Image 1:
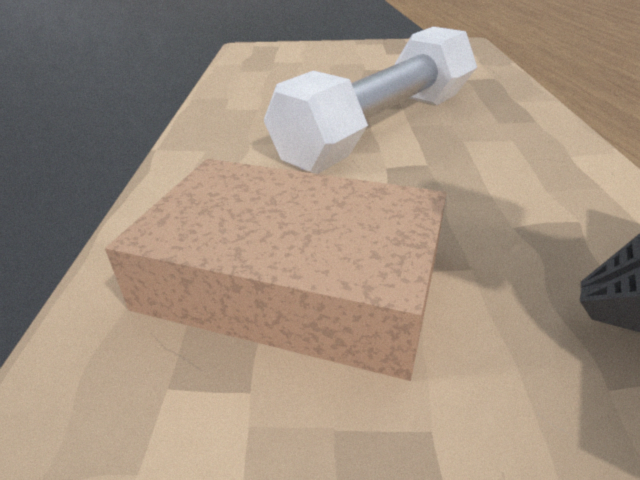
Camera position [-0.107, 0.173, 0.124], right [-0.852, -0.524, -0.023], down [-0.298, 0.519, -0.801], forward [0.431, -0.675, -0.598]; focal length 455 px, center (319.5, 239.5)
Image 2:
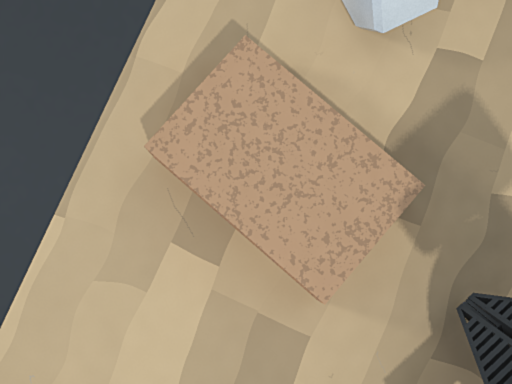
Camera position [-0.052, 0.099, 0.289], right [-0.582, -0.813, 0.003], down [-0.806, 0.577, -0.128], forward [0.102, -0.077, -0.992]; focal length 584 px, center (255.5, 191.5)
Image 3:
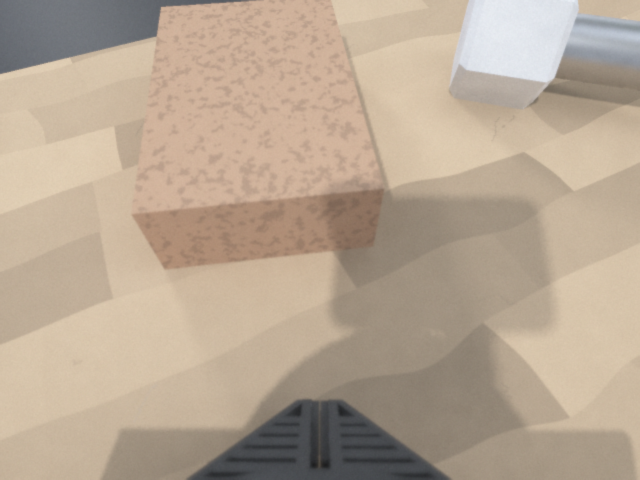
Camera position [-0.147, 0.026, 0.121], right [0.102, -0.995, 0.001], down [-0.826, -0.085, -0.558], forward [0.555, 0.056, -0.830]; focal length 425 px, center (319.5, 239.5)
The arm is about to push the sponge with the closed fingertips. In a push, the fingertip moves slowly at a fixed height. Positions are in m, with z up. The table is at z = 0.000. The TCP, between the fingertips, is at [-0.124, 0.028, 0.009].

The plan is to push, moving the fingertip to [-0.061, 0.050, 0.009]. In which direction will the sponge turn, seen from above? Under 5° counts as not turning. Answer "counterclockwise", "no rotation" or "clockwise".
no rotation

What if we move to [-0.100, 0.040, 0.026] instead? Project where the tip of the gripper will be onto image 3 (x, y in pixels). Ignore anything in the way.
[283, 293]
